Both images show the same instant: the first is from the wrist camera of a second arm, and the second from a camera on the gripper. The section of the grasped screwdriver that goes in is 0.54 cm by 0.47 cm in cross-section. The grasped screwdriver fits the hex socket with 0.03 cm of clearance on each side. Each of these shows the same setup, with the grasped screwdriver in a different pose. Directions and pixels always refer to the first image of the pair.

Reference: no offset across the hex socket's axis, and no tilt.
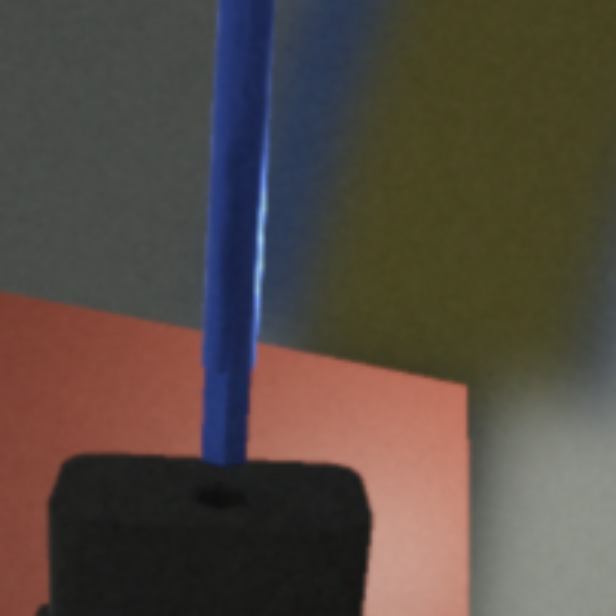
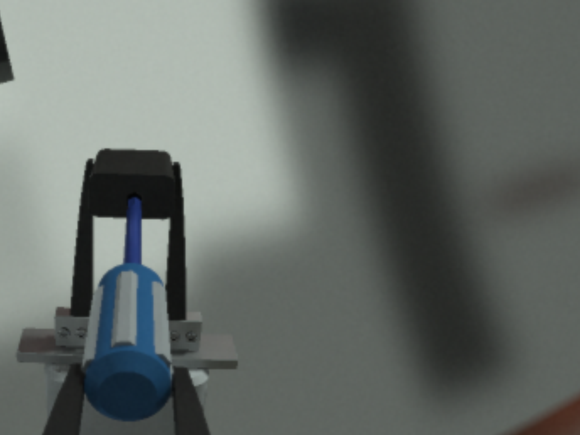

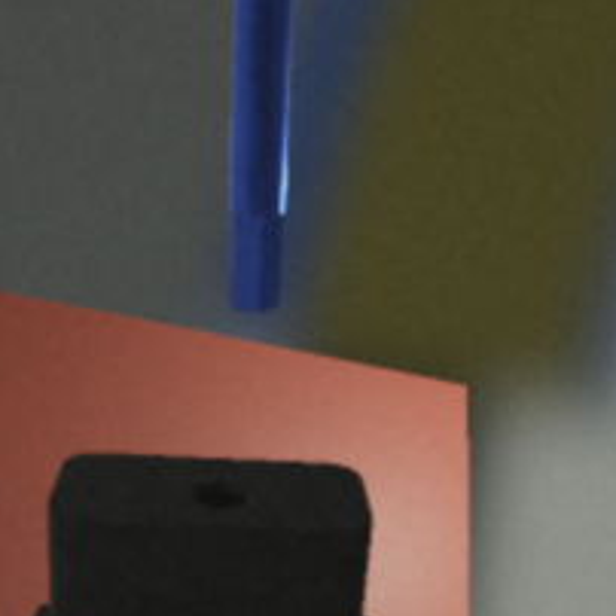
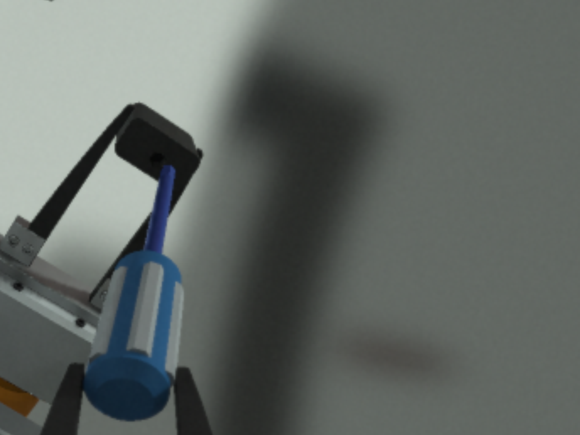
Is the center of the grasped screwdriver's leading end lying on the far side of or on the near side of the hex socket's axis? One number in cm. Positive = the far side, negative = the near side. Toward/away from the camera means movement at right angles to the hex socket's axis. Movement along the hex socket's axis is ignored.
0.27

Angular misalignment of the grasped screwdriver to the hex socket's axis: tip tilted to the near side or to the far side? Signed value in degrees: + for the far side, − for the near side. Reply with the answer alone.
9.2
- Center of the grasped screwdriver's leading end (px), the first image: (253, 304)
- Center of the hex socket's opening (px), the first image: (221, 494)

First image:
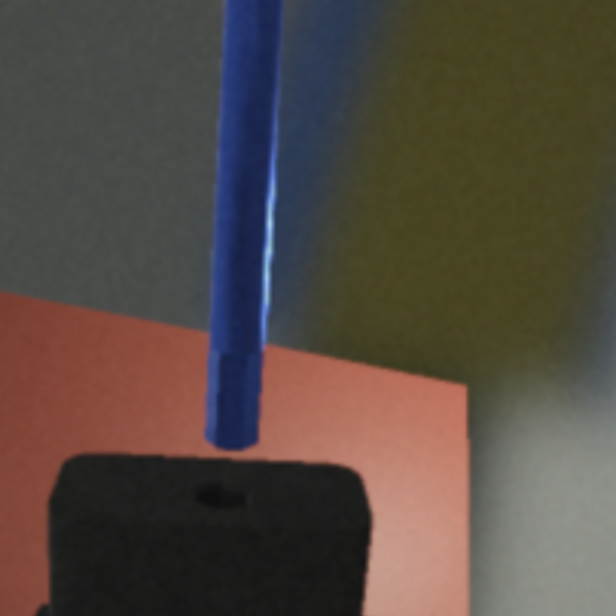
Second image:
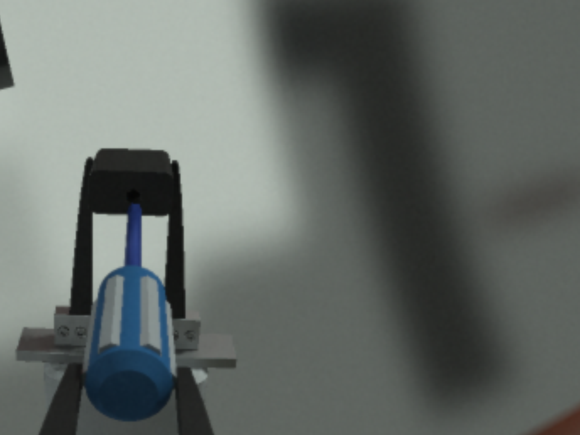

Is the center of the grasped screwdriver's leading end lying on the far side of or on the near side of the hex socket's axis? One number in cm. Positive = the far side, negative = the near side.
-0.28

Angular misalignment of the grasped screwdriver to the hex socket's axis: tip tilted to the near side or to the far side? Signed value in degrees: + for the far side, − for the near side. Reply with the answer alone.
0.0
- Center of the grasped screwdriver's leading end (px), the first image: (231, 443)
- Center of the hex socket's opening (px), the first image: (221, 494)

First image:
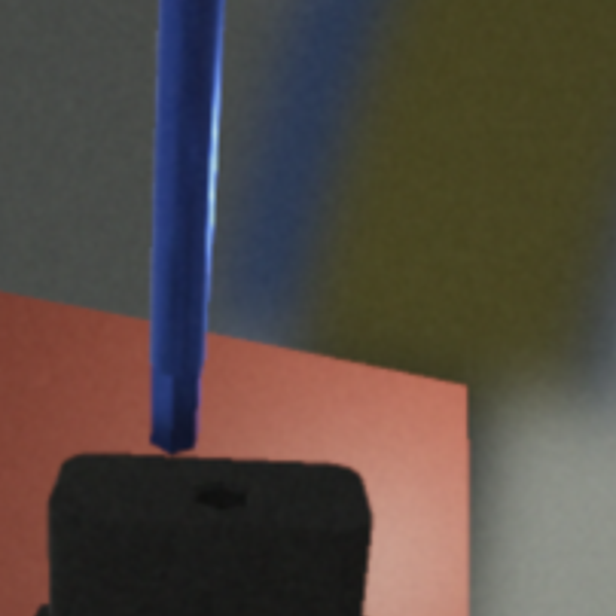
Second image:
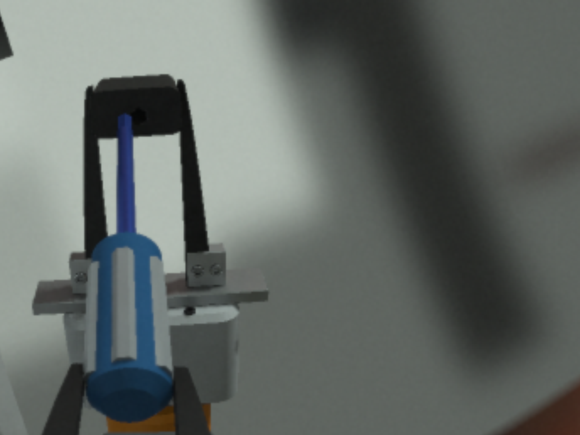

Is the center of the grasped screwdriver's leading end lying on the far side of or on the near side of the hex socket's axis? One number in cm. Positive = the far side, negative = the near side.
0.04

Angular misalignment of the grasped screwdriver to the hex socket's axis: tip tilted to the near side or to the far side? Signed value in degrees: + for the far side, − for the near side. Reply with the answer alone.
17.7
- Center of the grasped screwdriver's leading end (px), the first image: (174, 440)
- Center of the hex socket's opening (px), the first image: (221, 494)

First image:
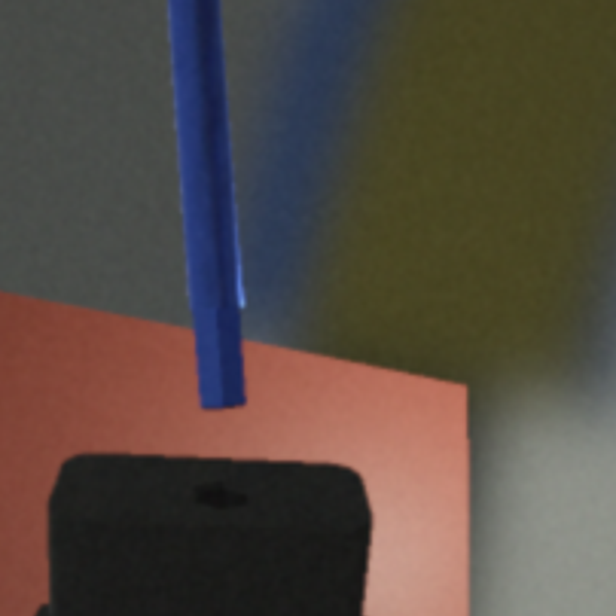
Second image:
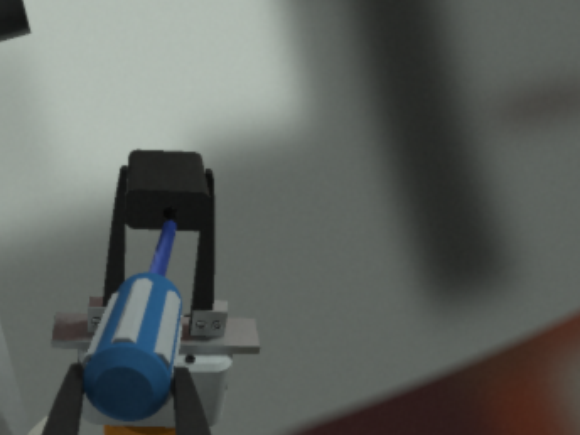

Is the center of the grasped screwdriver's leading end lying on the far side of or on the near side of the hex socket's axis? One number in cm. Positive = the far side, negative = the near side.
0.00

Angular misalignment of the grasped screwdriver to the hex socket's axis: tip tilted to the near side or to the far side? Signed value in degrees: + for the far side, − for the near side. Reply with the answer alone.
-13.5
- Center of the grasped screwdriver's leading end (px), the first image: (223, 407)
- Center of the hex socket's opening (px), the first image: (221, 494)
